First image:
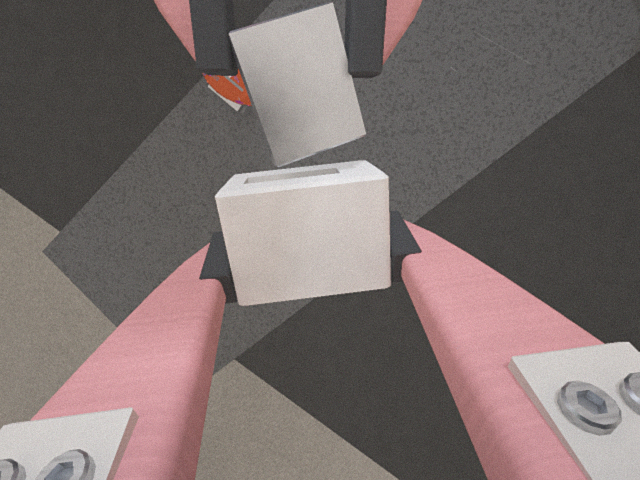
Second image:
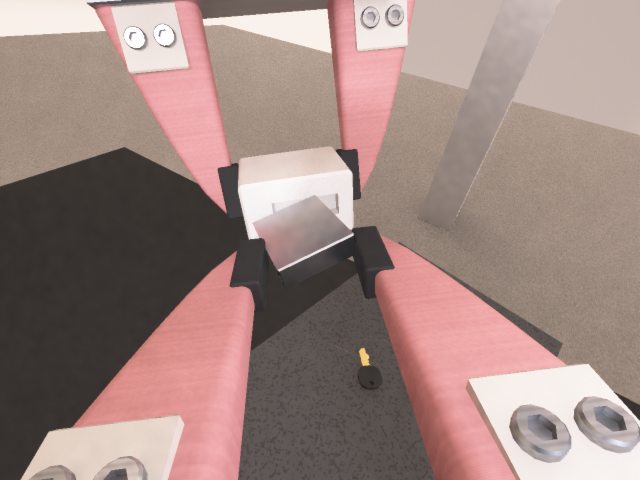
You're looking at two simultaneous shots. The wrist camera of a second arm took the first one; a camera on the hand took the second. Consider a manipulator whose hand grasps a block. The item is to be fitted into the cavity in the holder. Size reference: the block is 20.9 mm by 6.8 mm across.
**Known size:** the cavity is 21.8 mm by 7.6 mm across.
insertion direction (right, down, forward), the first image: [0.10, 0.93, 0.37]
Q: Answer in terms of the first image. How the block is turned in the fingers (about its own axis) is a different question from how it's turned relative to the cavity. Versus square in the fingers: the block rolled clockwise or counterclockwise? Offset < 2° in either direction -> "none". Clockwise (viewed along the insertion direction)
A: counterclockwise
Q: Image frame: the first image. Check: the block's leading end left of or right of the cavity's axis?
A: right
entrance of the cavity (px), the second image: (306, 208)
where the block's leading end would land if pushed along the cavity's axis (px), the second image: (285, 209)
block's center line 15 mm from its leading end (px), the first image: (297, 80)
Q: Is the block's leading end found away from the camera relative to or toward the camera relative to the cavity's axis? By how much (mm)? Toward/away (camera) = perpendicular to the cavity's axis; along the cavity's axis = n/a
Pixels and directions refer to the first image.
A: 0.7 mm toward
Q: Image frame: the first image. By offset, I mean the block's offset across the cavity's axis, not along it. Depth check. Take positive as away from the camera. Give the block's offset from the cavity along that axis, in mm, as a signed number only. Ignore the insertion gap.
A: -0.7
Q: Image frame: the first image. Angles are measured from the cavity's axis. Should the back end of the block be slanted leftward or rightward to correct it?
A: It should be slanted rightward.
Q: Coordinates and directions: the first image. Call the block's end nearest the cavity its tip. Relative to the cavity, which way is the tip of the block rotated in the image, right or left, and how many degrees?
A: Right, 12 degrees
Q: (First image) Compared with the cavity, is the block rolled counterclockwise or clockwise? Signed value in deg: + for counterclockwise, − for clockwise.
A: 11
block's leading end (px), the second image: (287, 216)
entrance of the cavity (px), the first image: (292, 175)
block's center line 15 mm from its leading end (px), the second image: (304, 240)
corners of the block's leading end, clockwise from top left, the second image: (251, 222), (314, 194), (319, 212), (259, 239)
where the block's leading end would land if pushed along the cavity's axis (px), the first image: (321, 172)
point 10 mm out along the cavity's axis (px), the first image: (286, 130)
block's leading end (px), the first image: (319, 150)
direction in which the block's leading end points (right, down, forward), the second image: [-0.39, -0.48, 0.78]
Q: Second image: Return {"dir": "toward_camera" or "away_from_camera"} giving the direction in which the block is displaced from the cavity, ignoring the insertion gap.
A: {"dir": "toward_camera"}
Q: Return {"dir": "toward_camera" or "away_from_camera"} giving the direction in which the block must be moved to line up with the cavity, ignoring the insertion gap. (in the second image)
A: {"dir": "away_from_camera"}
